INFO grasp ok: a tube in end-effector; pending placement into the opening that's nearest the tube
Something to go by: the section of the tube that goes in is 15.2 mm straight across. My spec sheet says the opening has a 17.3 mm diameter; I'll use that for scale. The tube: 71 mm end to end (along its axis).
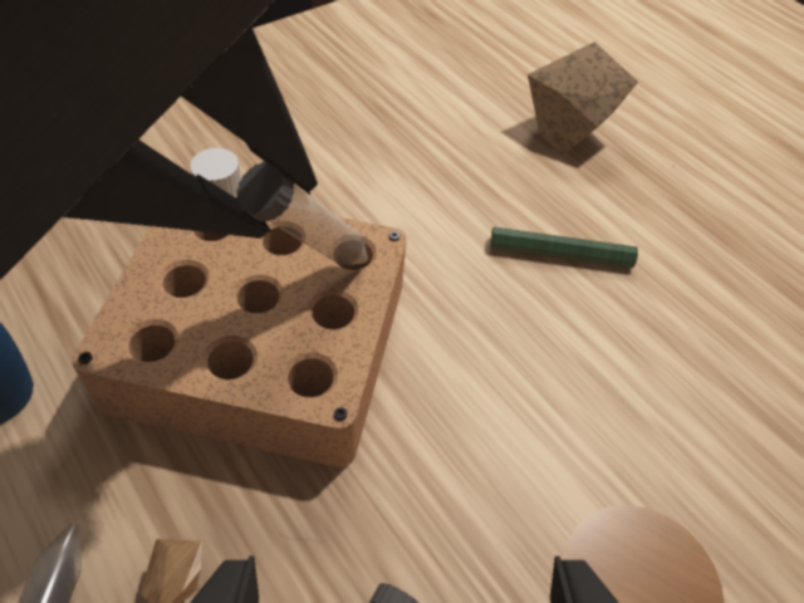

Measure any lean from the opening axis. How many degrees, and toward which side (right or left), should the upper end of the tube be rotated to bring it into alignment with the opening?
30° to the right
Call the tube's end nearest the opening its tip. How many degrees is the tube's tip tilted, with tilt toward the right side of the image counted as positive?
30°
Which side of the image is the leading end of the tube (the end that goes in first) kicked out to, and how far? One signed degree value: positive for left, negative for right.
-30°
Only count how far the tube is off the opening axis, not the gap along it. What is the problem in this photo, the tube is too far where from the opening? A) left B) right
B
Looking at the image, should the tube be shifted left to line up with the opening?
Yes
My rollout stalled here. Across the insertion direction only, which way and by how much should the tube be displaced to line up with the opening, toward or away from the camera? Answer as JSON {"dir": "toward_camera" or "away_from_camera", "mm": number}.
{"dir": "away_from_camera", "mm": 6.8}
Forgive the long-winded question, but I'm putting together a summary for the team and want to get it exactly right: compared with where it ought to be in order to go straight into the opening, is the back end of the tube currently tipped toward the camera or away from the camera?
Toward
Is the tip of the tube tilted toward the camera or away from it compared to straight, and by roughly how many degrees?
Away from the camera, 18°
